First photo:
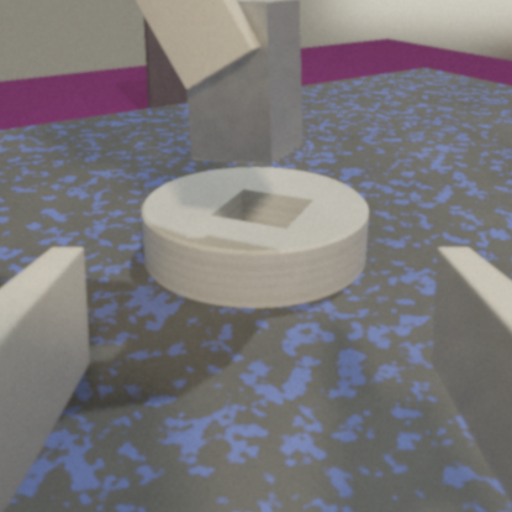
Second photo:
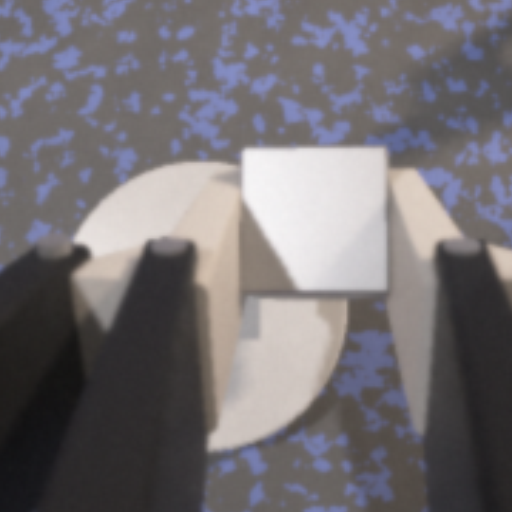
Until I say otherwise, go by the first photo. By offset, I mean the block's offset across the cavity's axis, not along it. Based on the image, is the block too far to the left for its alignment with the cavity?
Yes
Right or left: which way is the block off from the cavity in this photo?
It's off to the left.
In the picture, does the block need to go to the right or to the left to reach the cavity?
It needs to go to the right.
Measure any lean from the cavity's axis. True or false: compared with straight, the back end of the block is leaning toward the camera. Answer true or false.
false
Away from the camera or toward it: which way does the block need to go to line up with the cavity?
away
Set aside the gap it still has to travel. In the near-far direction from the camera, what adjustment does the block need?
Move it farther from the camera.
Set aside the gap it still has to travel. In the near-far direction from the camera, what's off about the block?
It's too near the camera.
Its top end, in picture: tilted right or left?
left
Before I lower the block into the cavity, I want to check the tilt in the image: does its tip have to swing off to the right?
No
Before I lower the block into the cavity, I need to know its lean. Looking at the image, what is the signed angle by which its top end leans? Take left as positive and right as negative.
2°
